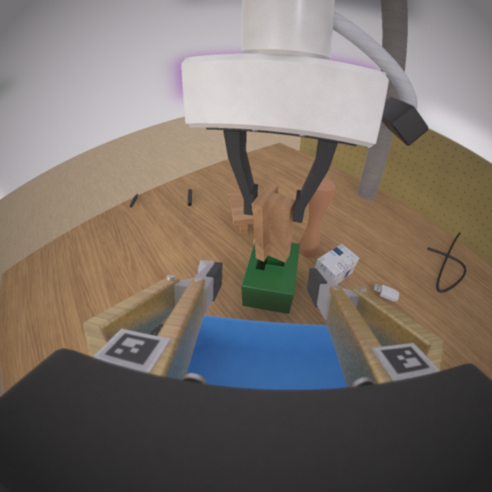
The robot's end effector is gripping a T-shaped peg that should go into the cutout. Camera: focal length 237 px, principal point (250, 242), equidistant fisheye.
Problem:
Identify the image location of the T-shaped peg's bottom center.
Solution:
(274, 253)

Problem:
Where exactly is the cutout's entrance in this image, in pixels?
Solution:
(271, 260)

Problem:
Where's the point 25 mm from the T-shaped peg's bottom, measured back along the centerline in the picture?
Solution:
(275, 240)

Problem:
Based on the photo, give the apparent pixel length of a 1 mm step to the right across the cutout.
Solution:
0.8

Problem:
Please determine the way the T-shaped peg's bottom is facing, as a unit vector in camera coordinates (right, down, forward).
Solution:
[0.06, 0.61, 0.79]

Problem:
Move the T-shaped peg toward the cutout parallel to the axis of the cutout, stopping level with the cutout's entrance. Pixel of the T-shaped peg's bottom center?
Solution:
(274, 261)

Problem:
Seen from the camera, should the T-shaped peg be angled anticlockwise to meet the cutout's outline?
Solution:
Yes

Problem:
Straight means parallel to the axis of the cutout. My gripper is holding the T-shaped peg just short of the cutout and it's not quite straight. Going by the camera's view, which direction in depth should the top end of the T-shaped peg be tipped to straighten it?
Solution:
Away from the camera
